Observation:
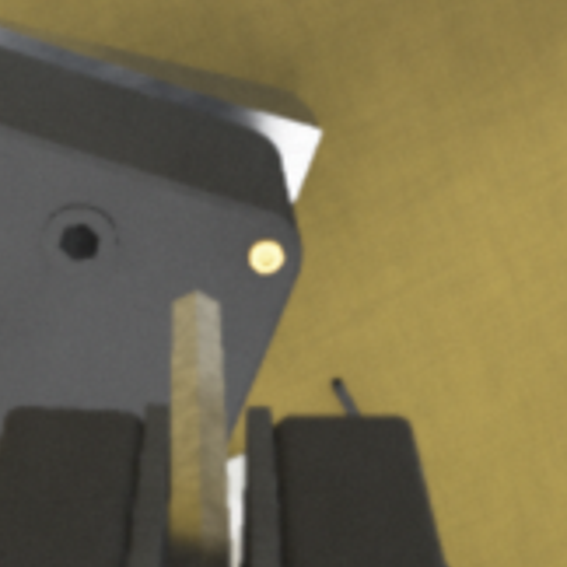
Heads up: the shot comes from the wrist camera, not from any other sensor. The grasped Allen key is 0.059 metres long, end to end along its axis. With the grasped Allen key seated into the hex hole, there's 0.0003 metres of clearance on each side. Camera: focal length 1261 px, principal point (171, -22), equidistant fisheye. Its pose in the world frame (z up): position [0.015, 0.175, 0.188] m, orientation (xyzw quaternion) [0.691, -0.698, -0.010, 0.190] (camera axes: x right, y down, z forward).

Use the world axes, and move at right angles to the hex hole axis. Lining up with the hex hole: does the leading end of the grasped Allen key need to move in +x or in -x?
-x
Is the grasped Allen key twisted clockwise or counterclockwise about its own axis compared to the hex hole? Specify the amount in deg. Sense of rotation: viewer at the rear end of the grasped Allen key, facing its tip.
18° counterclockwise
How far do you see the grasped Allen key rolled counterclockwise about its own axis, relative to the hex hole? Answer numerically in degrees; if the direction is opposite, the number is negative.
18
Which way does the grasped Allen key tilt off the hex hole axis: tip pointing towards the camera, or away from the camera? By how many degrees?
0°
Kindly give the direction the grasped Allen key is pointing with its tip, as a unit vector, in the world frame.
[-0.08, -0.26, -0.96]
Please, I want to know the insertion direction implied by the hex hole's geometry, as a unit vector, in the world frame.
[-0.08, -0.26, -0.96]
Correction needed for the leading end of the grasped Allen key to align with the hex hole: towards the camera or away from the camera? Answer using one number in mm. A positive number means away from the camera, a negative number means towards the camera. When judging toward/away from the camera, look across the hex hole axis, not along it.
12.5
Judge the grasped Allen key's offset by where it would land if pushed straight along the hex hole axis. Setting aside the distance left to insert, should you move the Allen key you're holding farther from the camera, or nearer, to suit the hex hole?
Farther
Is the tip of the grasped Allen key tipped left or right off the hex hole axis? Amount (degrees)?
0°
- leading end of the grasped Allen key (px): (195, 312)
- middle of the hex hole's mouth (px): (80, 242)
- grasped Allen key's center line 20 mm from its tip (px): (197, 422)
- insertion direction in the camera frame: [0.01, -0.20, 0.98]
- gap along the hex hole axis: 42.3 mm
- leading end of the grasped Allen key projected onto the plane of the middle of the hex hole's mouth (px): (193, 163)
